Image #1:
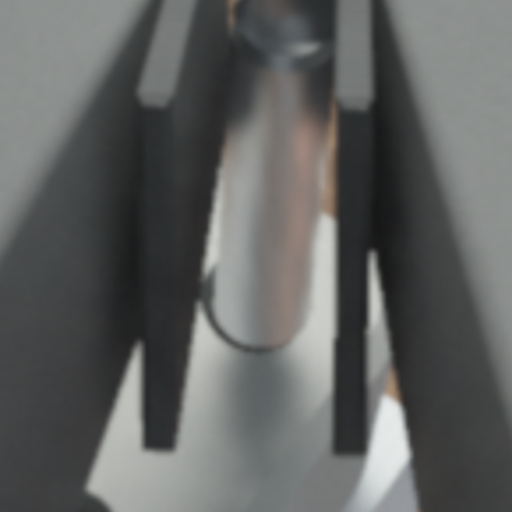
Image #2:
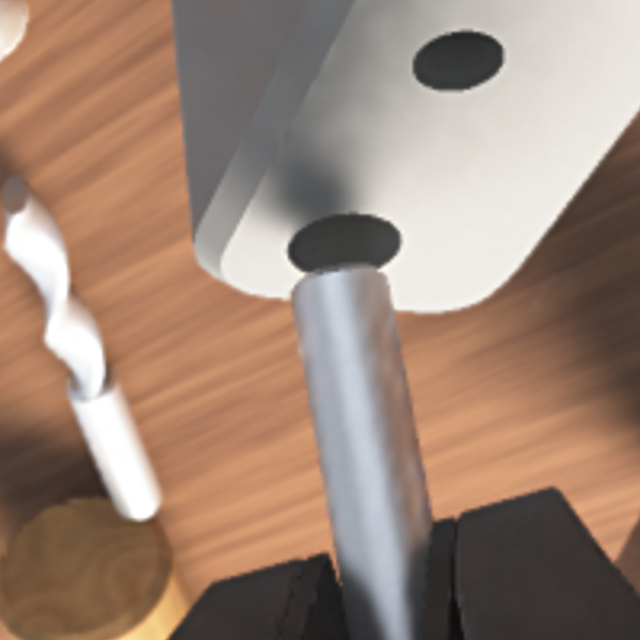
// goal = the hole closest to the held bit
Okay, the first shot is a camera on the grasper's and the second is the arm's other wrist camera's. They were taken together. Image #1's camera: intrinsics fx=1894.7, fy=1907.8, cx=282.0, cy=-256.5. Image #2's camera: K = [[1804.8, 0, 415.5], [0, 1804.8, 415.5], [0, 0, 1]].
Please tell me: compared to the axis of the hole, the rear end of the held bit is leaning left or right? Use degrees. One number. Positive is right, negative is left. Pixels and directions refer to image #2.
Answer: 2
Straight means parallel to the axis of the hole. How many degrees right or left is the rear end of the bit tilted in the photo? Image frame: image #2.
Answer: 2° right.
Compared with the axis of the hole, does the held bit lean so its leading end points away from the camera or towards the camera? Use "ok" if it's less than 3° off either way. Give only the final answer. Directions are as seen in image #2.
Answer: Towards
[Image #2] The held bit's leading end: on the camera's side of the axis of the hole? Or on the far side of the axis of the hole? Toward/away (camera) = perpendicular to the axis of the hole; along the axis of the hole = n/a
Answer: Camera's side
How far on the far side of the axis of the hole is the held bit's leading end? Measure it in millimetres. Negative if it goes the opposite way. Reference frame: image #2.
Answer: -3.0
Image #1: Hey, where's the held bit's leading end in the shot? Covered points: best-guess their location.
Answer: [262, 312]
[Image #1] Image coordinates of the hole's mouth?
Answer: [257, 297]
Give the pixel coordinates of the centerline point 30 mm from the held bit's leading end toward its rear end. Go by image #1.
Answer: [284, 33]
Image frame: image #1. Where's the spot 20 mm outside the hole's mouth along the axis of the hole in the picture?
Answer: [267, 185]
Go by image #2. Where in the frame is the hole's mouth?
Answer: [344, 247]
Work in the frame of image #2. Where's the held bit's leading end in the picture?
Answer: [337, 277]
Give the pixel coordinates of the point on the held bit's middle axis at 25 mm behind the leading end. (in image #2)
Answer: [396, 602]
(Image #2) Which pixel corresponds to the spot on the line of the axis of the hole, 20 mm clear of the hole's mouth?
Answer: [376, 475]
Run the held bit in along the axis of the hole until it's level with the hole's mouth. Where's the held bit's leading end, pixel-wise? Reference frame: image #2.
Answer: [330, 227]
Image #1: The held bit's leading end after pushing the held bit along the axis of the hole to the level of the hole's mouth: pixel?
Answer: [259, 335]
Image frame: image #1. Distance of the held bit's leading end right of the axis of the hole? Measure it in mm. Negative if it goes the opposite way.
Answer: 0.5
